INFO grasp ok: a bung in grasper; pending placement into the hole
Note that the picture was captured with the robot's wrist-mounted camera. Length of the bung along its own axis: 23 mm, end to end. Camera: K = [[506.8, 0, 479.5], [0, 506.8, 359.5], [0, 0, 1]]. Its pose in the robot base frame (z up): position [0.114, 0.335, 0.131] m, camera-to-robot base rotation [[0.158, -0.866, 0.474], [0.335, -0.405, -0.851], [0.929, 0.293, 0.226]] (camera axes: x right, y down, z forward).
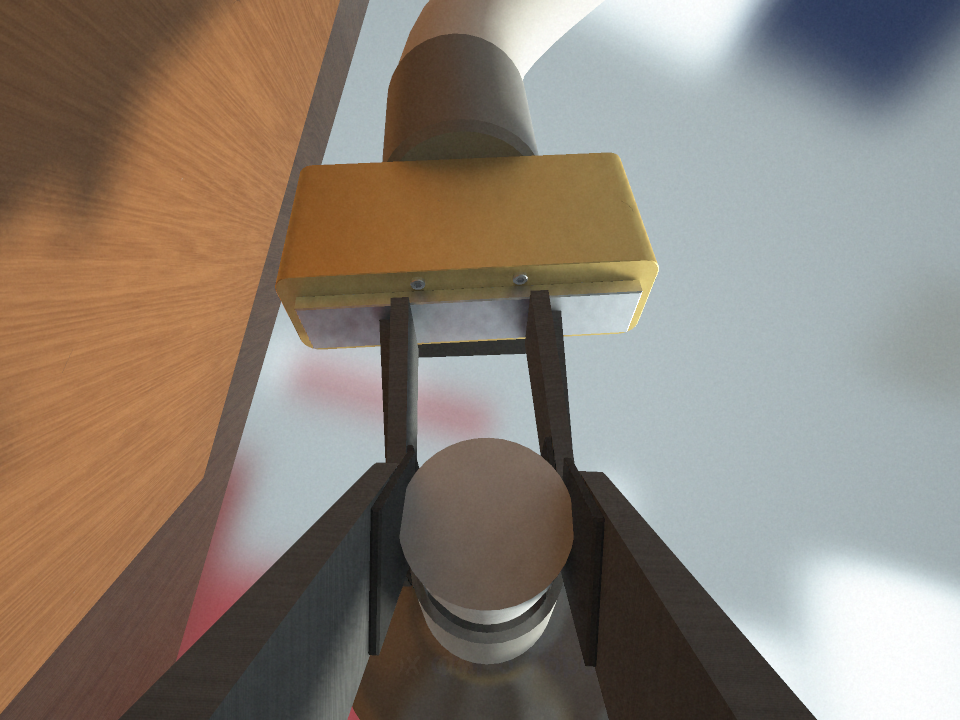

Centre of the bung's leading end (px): (487, 554)
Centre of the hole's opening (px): (487, 557)
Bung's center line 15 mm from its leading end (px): (486, 530)
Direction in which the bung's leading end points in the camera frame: [0.02, 0.62, 0.78]
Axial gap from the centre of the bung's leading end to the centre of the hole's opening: 6.6 mm
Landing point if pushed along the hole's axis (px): (487, 564)
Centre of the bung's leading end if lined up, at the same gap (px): (487, 547)
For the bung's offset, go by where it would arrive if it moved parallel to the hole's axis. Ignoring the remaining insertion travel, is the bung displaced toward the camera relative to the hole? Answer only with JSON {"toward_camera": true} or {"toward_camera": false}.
{"toward_camera": true}
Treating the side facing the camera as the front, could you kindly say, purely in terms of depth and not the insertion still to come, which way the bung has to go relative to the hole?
Toward the back
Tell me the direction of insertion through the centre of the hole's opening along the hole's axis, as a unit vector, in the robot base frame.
[-0.19, -0.91, 0.37]
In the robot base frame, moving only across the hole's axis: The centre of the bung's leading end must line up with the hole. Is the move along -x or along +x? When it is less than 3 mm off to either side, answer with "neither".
neither
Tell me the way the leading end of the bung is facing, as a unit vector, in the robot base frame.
[-0.16, -0.91, 0.38]
